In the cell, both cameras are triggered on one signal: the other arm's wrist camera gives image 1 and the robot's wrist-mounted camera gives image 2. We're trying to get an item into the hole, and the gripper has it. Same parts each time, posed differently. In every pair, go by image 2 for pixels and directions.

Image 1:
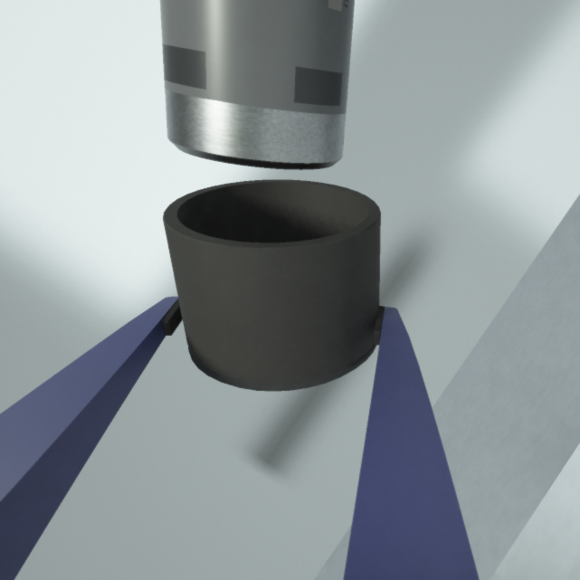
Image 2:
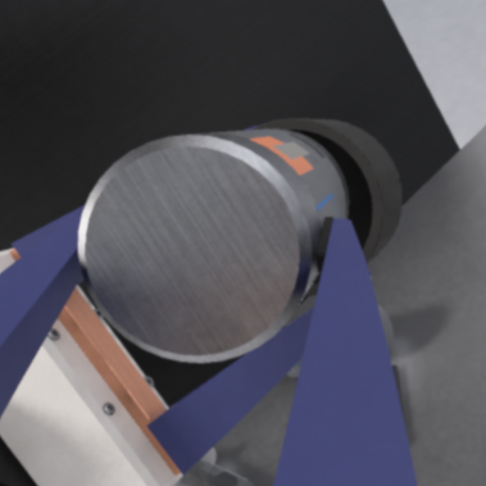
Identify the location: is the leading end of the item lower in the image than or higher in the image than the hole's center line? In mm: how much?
Higher, 3.9 mm
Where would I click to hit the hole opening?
[294, 209]
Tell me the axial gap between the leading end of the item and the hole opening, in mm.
14.0 mm

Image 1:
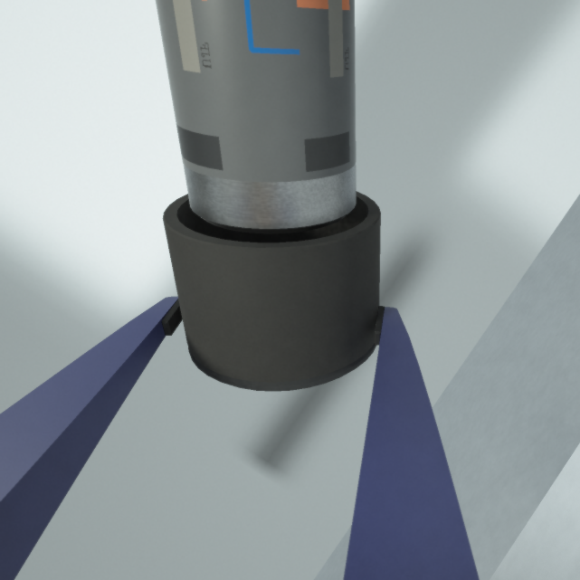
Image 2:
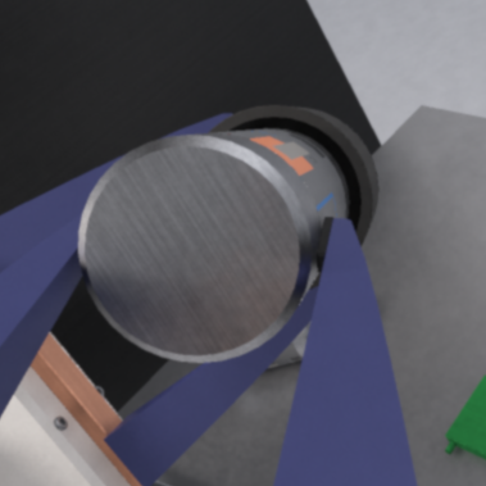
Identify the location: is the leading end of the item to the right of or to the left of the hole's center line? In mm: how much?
0.0 mm
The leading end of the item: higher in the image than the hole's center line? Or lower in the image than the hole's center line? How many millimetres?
0.0 mm
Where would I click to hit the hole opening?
[277, 201]
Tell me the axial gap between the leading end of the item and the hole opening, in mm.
0.2 mm

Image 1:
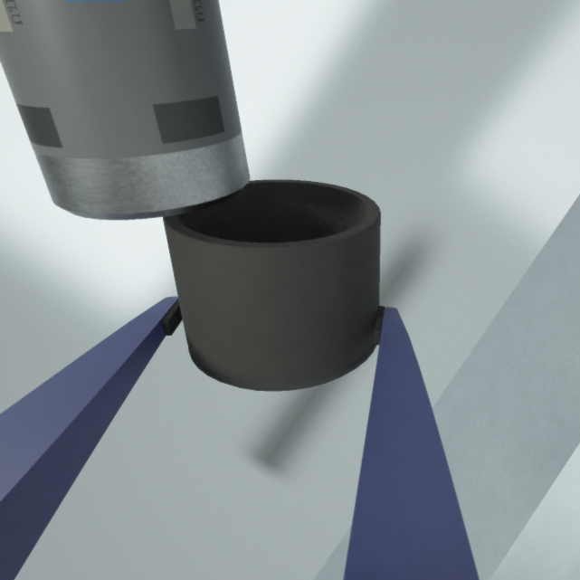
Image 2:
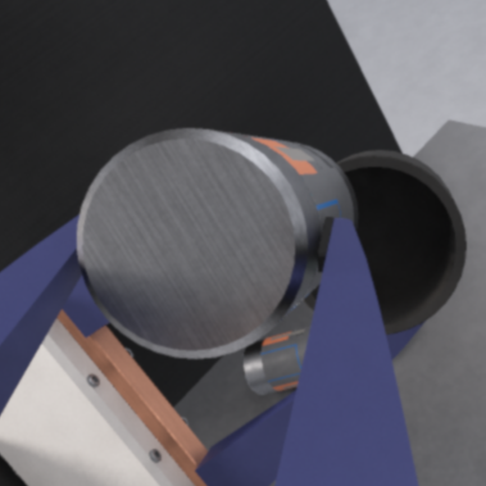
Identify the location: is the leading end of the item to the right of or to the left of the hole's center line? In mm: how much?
Left, 25.9 mm
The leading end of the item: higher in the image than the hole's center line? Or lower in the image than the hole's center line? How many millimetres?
Higher, 11.1 mm
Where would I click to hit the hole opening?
[375, 247]
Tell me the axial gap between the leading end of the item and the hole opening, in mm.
7.0 mm
